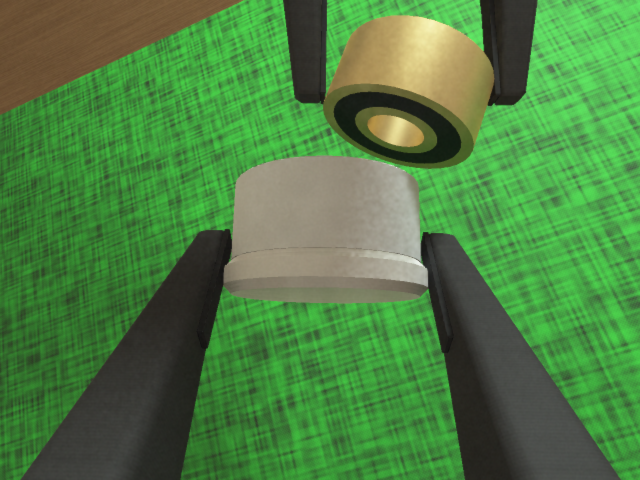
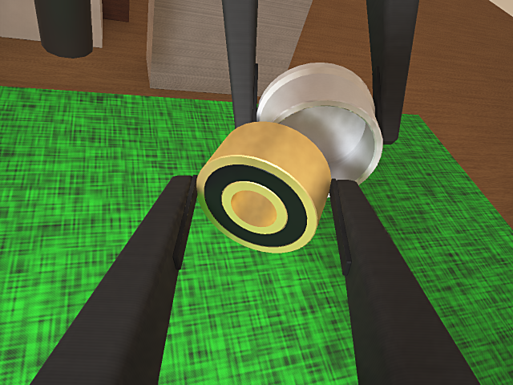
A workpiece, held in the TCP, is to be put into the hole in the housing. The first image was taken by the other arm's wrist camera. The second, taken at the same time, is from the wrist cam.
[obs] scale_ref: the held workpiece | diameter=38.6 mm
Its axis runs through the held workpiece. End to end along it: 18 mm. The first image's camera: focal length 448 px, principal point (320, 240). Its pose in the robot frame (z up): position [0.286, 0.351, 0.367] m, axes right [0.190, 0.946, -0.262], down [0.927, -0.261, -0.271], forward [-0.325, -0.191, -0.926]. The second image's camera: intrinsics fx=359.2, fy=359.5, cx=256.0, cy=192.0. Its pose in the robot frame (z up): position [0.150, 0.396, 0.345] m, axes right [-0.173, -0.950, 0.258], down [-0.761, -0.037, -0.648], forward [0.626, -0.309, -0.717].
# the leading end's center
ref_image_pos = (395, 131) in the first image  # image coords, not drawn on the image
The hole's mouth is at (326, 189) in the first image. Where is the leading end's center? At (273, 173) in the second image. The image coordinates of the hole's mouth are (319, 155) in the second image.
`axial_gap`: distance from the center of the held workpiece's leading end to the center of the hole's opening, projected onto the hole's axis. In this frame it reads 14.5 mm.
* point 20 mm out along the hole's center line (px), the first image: (327, 116)
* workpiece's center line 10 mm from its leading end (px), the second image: (262, 192)
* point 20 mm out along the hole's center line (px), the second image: (325, 192)
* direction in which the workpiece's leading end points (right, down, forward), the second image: [0.36, -0.64, 0.68]
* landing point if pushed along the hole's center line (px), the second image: (273, 147)
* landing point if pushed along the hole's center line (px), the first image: (396, 186)

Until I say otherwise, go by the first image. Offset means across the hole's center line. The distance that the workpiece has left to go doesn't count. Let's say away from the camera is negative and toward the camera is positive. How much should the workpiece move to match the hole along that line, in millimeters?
-1.7 mm

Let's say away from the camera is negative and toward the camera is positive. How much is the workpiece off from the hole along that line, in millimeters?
+1.7 mm

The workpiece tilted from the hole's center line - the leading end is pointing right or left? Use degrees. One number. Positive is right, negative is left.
-19

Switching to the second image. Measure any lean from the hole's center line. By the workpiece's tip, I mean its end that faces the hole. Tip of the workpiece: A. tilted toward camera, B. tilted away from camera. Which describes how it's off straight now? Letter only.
B

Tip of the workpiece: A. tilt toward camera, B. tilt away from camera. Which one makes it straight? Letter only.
A

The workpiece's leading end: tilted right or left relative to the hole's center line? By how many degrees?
19 degrees right

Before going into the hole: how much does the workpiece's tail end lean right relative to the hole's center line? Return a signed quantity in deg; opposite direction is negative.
-19

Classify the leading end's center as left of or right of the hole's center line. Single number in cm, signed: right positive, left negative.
-1.63

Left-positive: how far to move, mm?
-16.3 mm
